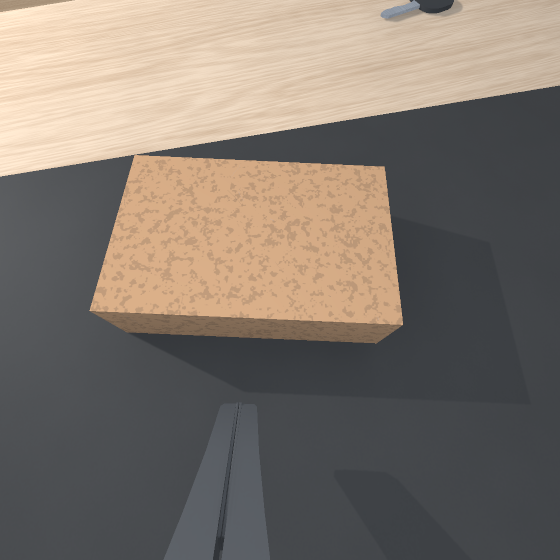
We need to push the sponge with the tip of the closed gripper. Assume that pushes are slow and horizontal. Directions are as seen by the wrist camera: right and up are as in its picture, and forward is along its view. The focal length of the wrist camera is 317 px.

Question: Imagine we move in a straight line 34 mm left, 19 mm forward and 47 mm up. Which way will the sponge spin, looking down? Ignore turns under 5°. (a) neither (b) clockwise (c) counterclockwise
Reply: b

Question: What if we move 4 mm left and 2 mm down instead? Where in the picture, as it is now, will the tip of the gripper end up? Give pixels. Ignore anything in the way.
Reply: [226, 414]

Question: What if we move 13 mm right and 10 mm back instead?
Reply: [282, 425]
